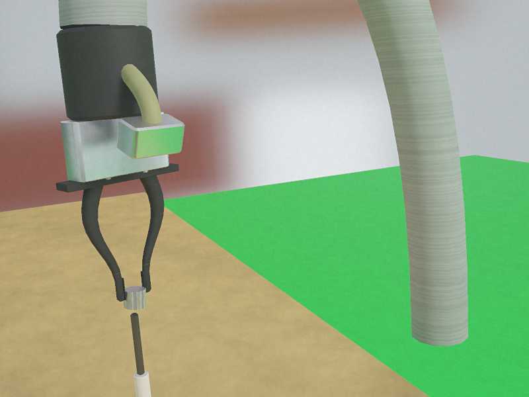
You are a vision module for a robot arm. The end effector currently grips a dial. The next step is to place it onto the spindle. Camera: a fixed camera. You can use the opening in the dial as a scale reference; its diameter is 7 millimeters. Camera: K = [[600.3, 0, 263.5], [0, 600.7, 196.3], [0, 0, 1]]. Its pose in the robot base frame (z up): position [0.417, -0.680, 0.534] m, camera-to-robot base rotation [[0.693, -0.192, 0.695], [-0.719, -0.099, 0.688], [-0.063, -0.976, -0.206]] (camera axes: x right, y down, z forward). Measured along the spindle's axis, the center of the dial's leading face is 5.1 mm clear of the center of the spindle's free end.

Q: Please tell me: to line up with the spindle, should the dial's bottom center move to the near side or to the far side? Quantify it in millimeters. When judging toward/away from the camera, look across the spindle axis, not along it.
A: Can't tell exactly from this view: somewhere between 10.0 mm to the near side and 0.0 mm. I'd look again from closer, or from another side.
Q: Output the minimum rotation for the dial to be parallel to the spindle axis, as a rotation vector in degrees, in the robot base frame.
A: [0, -5, 0]
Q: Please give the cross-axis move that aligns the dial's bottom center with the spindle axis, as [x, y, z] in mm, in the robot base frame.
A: [-2.8, -1.6, 0.0]
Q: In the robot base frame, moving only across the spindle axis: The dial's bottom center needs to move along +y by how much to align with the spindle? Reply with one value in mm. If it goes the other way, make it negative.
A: -1.6
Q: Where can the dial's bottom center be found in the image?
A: (135, 306)
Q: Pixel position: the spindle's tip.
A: (134, 313)
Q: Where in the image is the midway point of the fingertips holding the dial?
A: (134, 296)
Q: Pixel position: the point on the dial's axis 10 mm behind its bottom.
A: (134, 295)
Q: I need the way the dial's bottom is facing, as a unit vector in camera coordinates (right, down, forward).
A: [0.00, 0.99, 0.14]
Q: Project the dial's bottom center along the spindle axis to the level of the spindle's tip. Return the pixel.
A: (135, 312)
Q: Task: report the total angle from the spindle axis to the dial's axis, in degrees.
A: 5
